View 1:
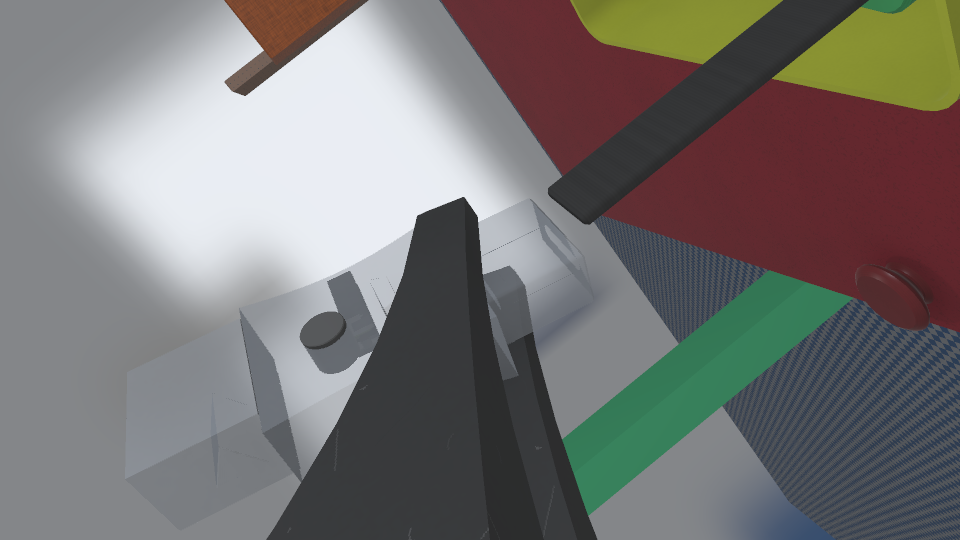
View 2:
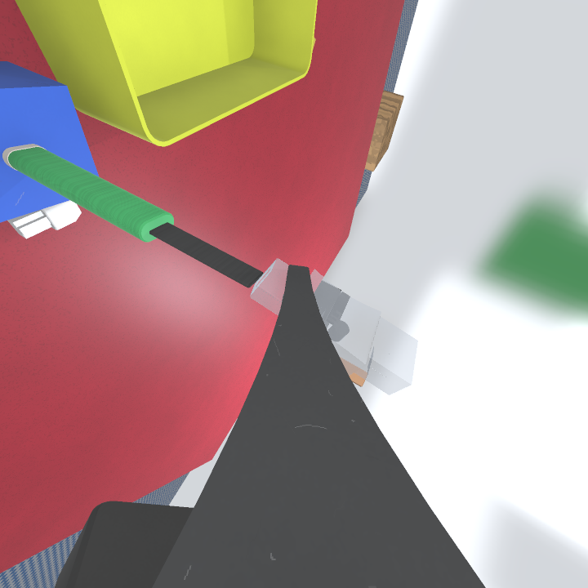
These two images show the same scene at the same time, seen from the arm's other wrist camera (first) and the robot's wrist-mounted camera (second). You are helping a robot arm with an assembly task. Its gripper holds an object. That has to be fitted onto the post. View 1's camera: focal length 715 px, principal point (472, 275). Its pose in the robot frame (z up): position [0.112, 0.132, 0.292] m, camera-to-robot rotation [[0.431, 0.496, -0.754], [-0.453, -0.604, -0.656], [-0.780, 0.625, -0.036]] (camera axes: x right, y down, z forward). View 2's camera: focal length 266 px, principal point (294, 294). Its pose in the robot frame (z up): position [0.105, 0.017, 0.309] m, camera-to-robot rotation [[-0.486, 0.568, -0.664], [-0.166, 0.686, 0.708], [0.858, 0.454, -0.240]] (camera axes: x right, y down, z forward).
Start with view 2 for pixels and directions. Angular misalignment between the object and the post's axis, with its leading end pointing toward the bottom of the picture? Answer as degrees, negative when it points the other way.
-5

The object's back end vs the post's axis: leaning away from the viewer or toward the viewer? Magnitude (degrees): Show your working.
If it were straight, the object would be seen about 69° from end-on
It's seen about 81° from end-on
Its back end leans 81 - 69 = 12° away from the viewer, so its leading end points toward the viewer
So: Away, 12°

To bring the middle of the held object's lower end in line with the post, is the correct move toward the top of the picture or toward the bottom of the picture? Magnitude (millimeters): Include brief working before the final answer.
Leading end at (263, 276), post at (256, 280)
Gap along the axis ≈ 2.9 mm
Pushed straight on, it lands at (256, 272)
Its miss has a component of 6.4 px toward the top of the picture
Scale that way ≈ 3.12 px/mm
Offset = 6.4 / 3.12 = 2.1 mm
So: Down, 2.1 mm

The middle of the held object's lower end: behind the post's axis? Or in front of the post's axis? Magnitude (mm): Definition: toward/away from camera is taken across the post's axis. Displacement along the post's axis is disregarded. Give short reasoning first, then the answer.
View 2: leading end at (263, 276), post at (256, 280)
View 1: leading end at (561, 246), post at (565, 208)
Let g be the gap along the axis, d the offset away from view 2's camera, and s the offset downward in view 2
s ≈ -2.0 mm
In view 2 it looks 1.4 mm out along the axis: 0.93 g + 0.38 d = 1.4
In view 1 it looks 3.3 mm across the axis (down is positive): -1.0 d - 0.02 s = 3.3
Solving: g = 2.8 mm, d = -3.3 mm
So: In front, 3.3 mm
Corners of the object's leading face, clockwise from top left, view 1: (529, 195), (585, 254), (596, 302), (542, 240)
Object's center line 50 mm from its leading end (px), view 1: (164, 442)
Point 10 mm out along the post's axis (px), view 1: (498, 261)
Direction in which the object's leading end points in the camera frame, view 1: [0.89, -0.44, 0.11]
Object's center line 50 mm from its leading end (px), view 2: (400, 364)
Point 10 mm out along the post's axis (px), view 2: (282, 294)
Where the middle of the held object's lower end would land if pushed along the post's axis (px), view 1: (580, 231)

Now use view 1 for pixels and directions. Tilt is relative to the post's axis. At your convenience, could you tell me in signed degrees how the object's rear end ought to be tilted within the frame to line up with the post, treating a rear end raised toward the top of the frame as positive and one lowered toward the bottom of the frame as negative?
-12°

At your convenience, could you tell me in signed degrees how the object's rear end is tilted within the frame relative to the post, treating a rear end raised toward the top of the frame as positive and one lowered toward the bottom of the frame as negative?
+12°

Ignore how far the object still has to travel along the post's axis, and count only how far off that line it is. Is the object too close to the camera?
No.

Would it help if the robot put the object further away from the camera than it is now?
No
